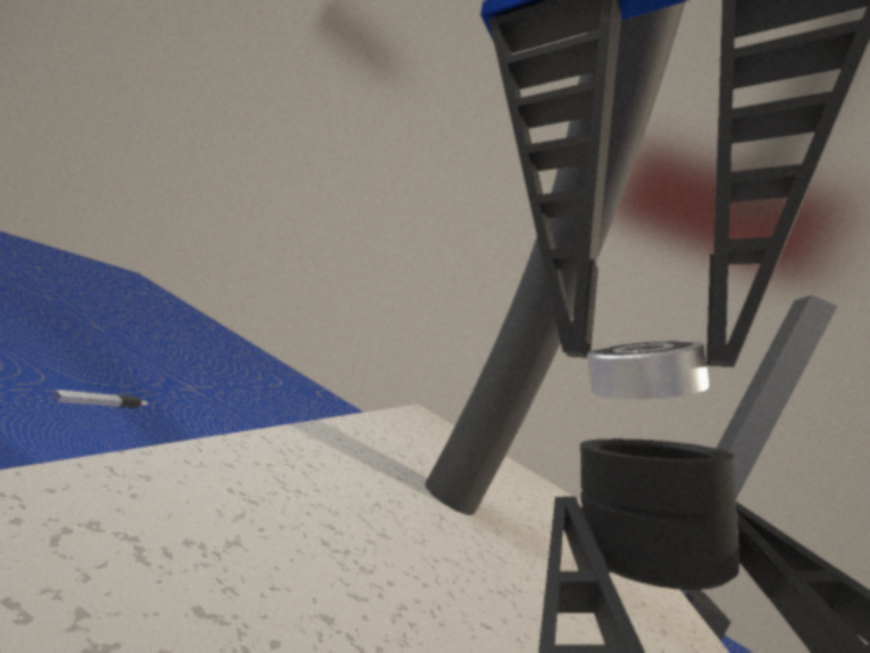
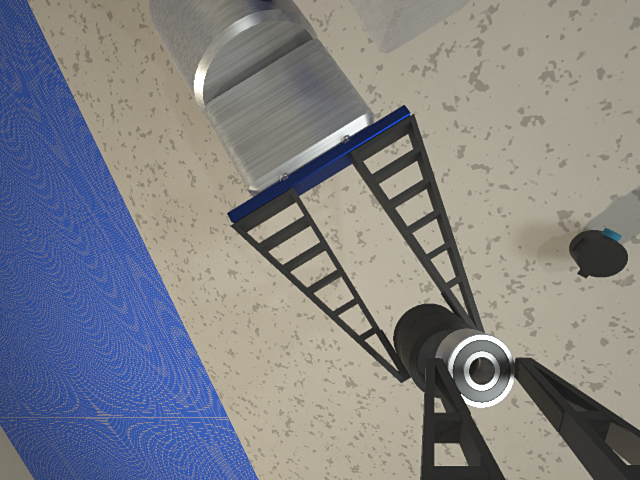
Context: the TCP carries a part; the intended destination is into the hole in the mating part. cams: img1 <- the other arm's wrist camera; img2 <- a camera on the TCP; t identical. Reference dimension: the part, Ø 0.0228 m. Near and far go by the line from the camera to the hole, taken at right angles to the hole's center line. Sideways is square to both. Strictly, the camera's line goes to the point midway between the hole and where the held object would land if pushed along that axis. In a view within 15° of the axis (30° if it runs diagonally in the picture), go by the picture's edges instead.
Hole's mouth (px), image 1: [652, 448]
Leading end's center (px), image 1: [647, 387]
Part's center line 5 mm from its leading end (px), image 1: [644, 364]
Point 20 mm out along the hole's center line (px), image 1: [649, 358]
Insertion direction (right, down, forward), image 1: [-0.02, 1.00, -0.10]
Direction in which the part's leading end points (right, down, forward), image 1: [0.13, 0.99, 0.03]
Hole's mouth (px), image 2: [448, 361]
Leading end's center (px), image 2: [467, 362]
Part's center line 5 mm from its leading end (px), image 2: [475, 367]
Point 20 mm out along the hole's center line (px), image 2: [475, 391]
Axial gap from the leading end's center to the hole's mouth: 13.7 mm
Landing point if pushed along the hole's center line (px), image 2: [449, 345]
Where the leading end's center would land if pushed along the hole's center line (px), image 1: [648, 452]

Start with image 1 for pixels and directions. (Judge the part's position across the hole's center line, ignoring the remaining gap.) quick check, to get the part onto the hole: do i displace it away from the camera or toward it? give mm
away from the camera, 6.4 mm

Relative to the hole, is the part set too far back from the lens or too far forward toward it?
Too far forward toward the lens, 6.4 mm.

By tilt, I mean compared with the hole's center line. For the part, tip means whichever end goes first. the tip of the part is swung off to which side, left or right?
right

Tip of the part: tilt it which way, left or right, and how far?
5° to the left

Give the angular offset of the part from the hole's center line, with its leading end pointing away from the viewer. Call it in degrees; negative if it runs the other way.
10

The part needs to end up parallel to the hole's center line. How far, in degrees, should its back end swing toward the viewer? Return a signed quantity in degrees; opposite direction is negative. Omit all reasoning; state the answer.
-10

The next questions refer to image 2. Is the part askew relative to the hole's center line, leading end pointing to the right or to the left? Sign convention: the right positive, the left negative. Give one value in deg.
-10
